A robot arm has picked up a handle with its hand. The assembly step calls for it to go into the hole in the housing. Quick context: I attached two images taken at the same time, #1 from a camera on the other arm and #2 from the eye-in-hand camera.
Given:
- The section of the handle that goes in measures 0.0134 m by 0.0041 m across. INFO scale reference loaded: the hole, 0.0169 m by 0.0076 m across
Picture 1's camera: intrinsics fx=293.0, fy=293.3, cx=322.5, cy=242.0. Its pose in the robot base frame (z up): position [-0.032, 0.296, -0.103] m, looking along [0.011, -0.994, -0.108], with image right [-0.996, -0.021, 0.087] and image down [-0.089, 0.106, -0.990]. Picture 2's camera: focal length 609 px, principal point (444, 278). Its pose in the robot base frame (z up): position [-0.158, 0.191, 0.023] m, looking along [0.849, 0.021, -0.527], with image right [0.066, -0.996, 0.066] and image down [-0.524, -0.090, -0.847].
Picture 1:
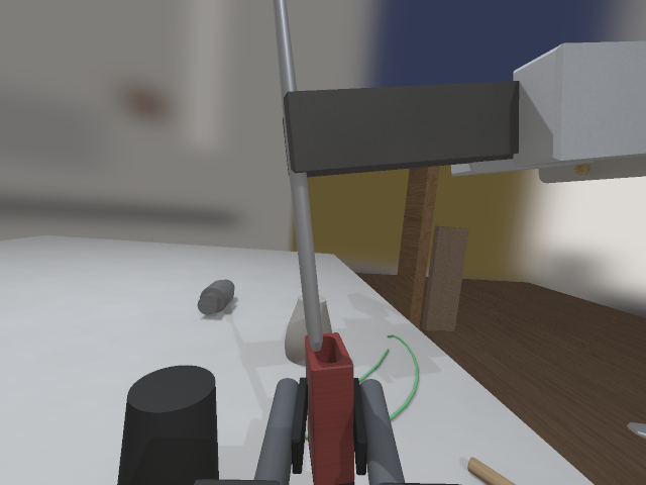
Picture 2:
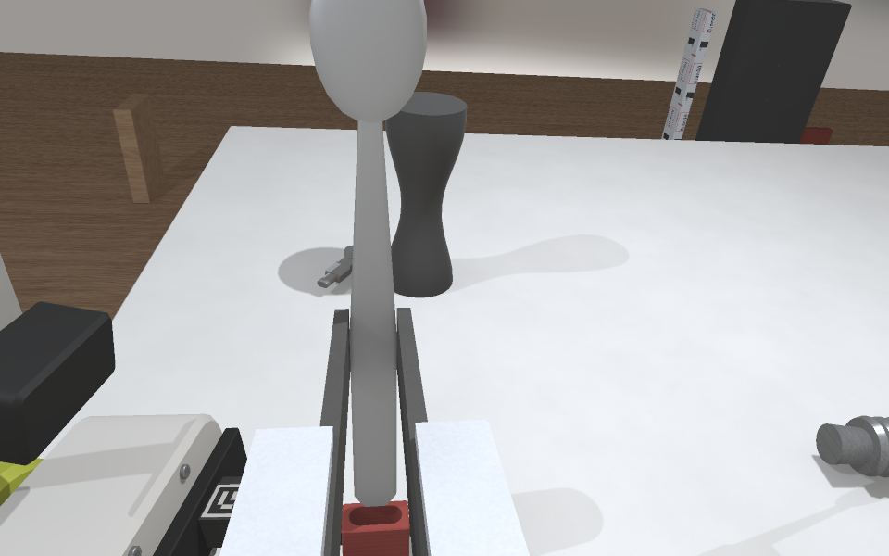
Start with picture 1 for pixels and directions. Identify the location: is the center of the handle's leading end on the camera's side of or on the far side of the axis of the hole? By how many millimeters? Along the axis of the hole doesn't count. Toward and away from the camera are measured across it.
camera's side, 0.4 mm
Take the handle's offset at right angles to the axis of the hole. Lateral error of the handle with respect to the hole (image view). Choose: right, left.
Left
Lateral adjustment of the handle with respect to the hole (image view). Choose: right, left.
Right
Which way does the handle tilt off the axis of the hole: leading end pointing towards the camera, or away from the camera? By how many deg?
away, 1°
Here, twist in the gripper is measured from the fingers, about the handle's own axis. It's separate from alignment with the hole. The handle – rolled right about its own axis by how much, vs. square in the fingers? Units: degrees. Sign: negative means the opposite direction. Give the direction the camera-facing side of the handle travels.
0
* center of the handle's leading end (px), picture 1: (315, 344)
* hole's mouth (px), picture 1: (326, 348)
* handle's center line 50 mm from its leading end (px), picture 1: (297, 176)
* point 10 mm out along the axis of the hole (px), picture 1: (326, 316)
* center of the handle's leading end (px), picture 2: (375, 503)
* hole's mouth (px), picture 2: (375, 515)
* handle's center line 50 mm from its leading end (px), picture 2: (373, 367)
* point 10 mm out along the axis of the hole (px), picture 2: (375, 491)
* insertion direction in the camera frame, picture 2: [-0.04, 0.90, 0.43]
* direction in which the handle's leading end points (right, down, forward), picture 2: [-0.03, 0.93, 0.36]
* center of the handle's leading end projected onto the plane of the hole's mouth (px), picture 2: (375, 506)
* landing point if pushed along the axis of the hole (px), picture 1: (315, 349)
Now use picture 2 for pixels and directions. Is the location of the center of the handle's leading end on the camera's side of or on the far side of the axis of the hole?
far side
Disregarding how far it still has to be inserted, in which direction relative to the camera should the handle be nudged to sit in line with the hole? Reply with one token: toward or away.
toward
